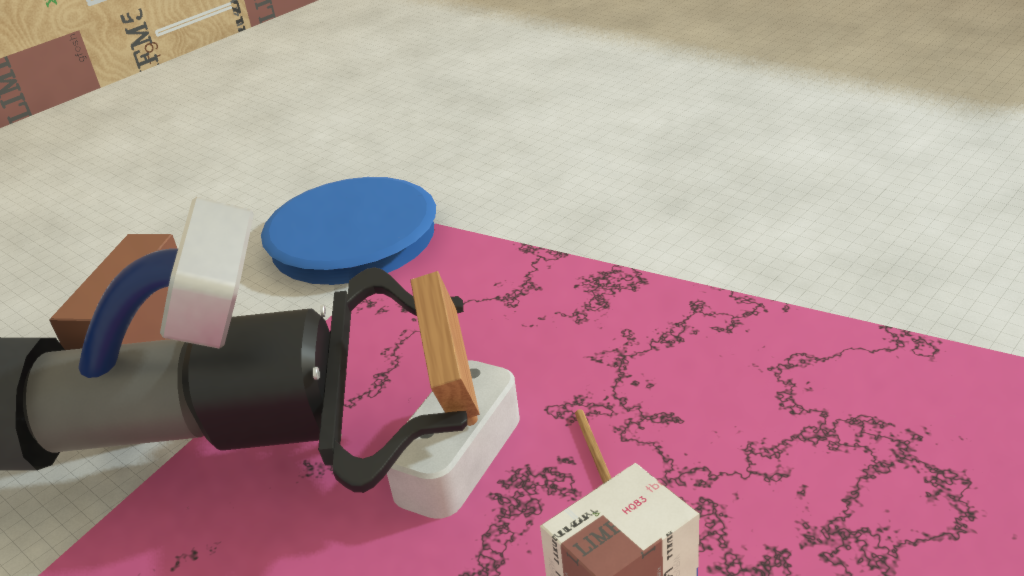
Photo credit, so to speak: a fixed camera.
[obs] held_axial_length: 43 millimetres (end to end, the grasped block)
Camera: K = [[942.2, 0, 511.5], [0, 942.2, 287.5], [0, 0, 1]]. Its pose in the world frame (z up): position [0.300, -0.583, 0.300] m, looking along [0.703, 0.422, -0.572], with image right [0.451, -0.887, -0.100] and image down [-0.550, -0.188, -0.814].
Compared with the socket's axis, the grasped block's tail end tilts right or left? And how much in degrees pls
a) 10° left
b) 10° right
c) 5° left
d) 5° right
a

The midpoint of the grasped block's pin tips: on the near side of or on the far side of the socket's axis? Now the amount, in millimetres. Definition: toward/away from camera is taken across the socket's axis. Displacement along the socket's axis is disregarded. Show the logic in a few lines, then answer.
Lower end at (462, 381), socket at (450, 401)
Gap along the axis ≈ 7.9 mm
Pushed straight in, it lands at (465, 394)
Its miss has a component of 4.5 px to the far side
Scale that way ≈ 1.5 px/mm
Offset = 4.5 / 1.5 = 3.0 mm
Answer: far side, 3.0 mm

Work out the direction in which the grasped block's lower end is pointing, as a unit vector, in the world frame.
[0.32, 0.02, -0.95]

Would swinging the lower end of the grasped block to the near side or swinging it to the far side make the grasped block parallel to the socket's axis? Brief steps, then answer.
If it were straight, the grasped block would be seen about 50° from end-on
It's seen about 35° from end-on
Its tail end leans 50 - 35 = 15° to the near side, so its lower end points to the far side
Answer: near side

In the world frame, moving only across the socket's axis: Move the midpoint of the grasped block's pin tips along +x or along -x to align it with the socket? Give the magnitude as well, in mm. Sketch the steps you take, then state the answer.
Move right ≈ -7.0 mm, along [0.59, -0.81, 0.00]
Move to the far side ≈ -3.0 mm, along [0.81, 0.59, 0.00]
x: -7.0 × 0.59 + -3.0 × 0.81 = -6.6 mm
Answer: -x, 6.6 mm

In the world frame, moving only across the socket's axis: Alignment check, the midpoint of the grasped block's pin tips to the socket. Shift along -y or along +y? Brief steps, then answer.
Move right ≈ -7.0 mm, along [0.59, -0.81, 0.00]
Move to the far side ≈ -3.0 mm, along [0.81, 0.59, 0.00]
y: -7.0 × -0.81 + -3.0 × 0.59 = 3.9 mm
Answer: +y

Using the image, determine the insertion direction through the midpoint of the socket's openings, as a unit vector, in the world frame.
[0.00, 0.00, -1.00]

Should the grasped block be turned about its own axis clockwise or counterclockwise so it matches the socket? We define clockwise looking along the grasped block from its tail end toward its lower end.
clockwise

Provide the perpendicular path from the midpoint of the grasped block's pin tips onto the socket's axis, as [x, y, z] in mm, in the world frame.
[-6.6, 3.8, 0.0]

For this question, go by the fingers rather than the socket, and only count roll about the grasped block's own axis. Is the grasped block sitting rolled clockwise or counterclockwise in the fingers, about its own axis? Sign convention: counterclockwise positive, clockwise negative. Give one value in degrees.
7
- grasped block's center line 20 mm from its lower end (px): (450, 356)
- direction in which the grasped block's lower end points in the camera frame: [0.23, 0.59, 0.78]
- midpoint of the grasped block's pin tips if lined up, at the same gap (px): (447, 388)
